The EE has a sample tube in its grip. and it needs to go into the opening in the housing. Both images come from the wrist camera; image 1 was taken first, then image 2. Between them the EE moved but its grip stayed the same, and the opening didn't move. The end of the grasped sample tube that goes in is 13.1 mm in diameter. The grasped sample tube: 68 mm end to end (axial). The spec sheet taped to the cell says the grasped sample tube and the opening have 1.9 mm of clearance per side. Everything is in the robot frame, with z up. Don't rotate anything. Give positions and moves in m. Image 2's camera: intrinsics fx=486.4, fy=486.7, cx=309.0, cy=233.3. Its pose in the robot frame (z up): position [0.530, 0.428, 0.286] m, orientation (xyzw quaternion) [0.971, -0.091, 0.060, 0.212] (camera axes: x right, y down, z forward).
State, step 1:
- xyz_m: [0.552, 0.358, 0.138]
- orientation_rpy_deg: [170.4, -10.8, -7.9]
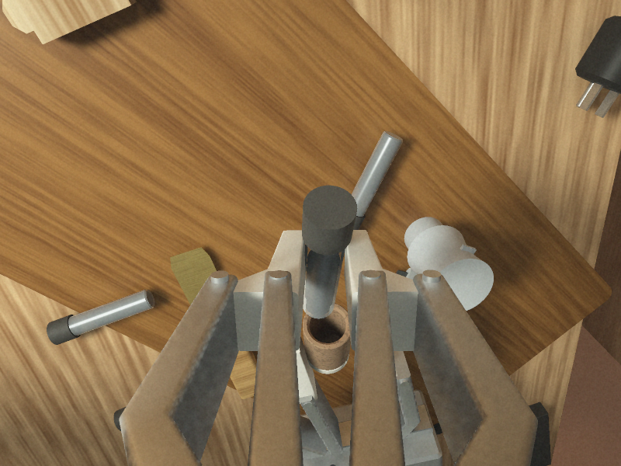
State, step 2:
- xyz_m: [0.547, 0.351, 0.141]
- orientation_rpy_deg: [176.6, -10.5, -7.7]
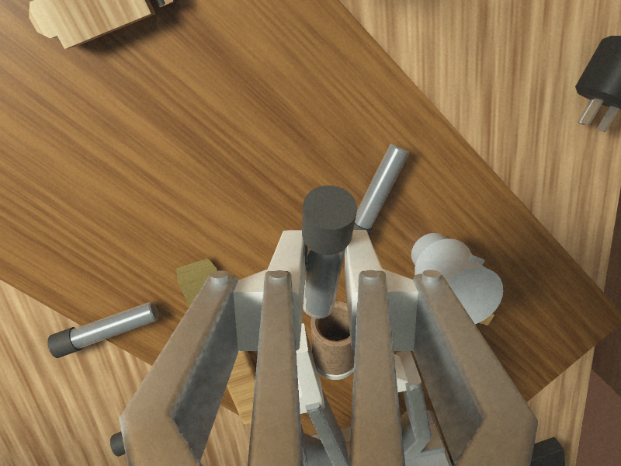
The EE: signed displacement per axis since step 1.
[-0.005, -0.007, 0.003]

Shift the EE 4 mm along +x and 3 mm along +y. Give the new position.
[0.551, 0.354, 0.141]

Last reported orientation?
[176.6, -10.5, -7.7]
